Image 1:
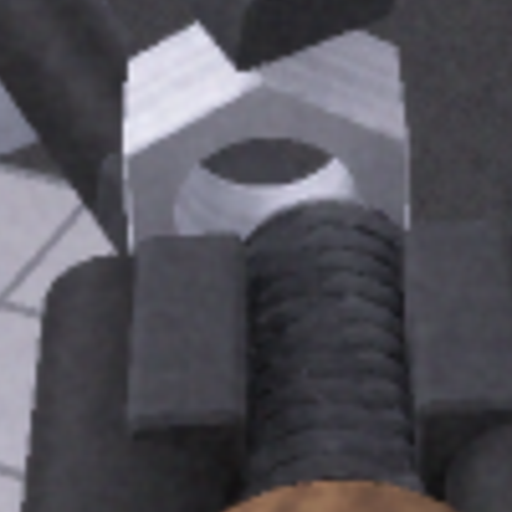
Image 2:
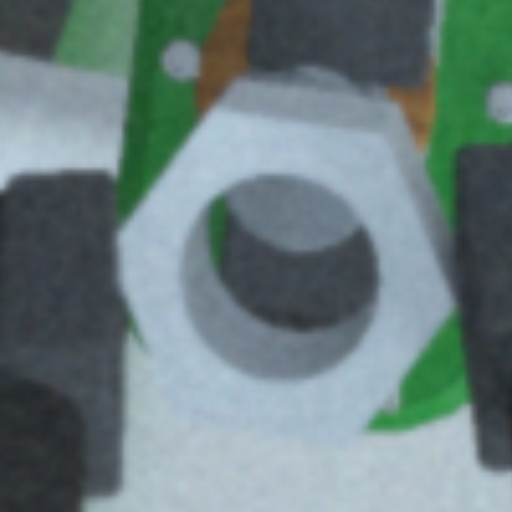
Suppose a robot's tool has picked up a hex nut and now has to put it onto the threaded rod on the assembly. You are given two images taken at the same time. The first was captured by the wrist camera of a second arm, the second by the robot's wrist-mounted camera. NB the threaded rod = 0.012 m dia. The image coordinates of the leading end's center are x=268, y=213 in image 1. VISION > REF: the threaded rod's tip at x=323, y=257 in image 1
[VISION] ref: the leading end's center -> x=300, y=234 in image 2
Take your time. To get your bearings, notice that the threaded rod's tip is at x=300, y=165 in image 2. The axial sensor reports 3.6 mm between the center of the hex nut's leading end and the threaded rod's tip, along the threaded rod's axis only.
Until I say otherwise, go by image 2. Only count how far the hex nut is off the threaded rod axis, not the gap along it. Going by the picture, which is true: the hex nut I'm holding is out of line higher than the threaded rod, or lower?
lower
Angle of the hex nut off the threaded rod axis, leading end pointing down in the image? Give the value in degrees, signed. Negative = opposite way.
0
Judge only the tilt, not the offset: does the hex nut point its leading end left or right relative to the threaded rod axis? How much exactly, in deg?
5° right
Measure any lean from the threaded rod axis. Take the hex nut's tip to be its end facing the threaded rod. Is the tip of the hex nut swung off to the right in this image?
Yes.
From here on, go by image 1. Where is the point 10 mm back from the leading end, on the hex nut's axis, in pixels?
x=265, y=118
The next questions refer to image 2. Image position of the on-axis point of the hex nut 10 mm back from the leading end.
x=280, y=276
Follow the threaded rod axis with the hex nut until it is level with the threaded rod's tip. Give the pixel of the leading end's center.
x=302, y=220
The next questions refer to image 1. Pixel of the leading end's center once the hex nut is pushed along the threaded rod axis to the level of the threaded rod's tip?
x=268, y=253
